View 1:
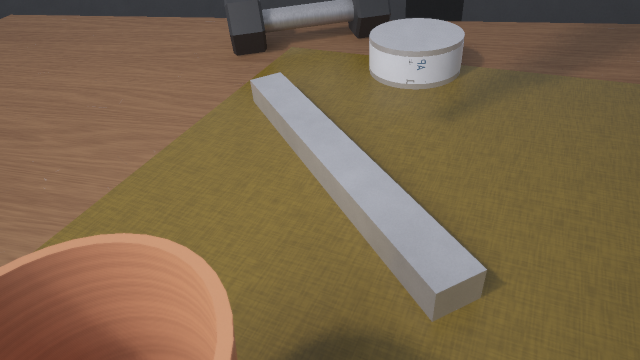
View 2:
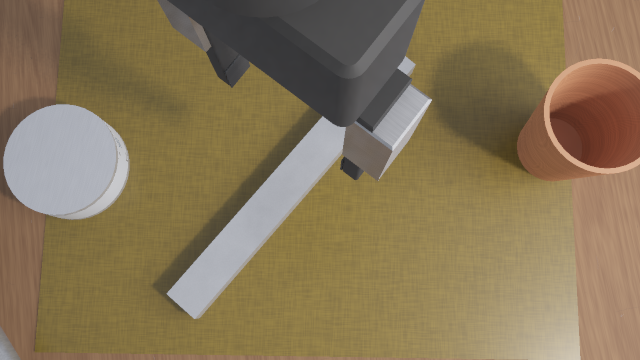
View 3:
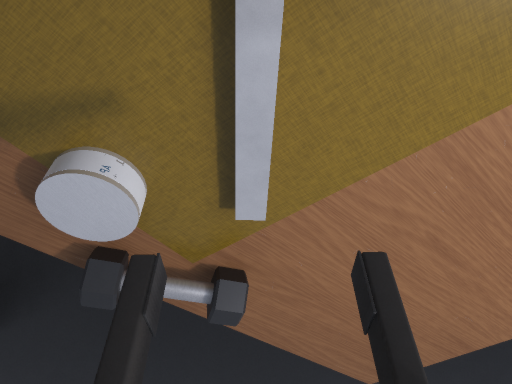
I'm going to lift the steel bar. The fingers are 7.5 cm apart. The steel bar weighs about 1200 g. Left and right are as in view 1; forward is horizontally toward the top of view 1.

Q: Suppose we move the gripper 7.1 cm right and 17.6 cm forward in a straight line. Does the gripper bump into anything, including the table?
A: No.
